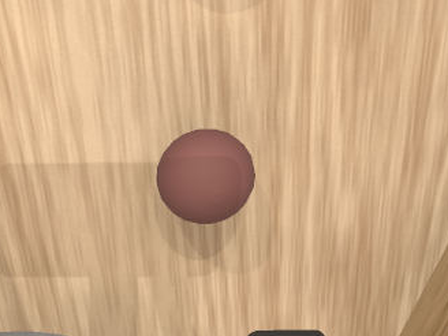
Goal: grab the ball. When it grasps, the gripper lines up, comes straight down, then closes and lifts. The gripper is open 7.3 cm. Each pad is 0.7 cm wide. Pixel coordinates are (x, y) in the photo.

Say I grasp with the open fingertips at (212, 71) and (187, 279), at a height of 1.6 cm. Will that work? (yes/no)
yes
